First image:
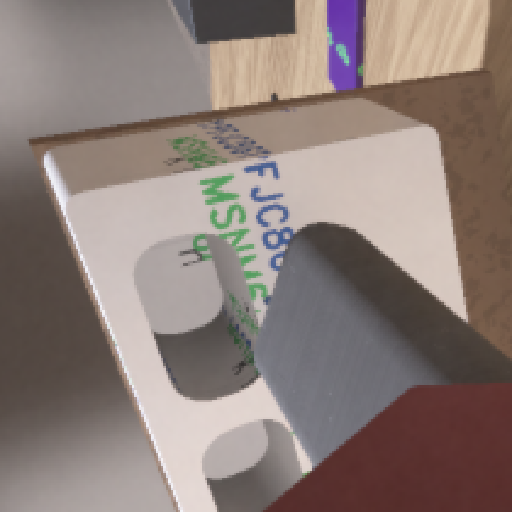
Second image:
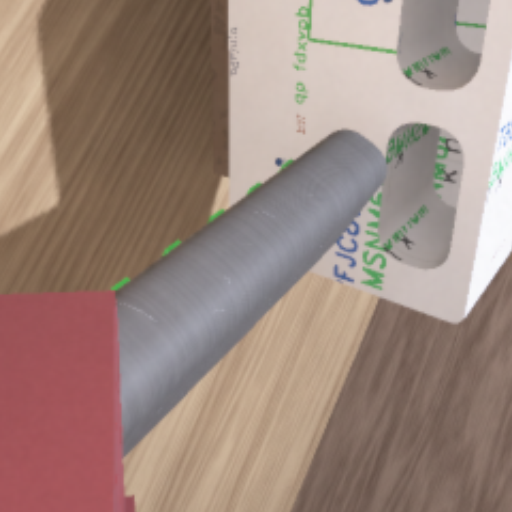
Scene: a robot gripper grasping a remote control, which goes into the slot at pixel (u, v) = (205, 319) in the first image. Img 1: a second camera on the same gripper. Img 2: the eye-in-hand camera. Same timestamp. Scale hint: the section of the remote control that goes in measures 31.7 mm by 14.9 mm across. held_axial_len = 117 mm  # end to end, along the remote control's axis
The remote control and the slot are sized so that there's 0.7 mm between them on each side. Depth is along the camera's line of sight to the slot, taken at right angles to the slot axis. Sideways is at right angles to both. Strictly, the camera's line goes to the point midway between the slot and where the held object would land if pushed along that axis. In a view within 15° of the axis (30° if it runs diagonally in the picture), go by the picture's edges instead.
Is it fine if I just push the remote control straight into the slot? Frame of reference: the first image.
Not yet. Swing the remote control's back end 3° right, pivoting on its tip. Turn it 29° counterclockwise, as seen from its back end. Move the remote control 16.6 mm left and 0.6 mm toward the bottom of the picture. Then guide it straight in.

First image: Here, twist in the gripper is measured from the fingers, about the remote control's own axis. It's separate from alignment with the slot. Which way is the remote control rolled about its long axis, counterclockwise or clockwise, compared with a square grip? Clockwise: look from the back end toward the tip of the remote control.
Clockwise
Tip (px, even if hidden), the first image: (311, 301)
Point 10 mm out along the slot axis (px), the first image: (218, 340)
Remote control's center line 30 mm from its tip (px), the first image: (363, 364)
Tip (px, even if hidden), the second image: (332, 190)
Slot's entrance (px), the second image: (418, 198)
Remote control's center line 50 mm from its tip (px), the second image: (198, 308)
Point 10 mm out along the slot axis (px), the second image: (398, 216)
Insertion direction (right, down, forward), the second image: [0.61, -0.35, 0.71]
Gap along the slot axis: 6.6 mm
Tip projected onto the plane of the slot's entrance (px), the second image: (346, 180)
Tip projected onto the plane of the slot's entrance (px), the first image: (300, 290)
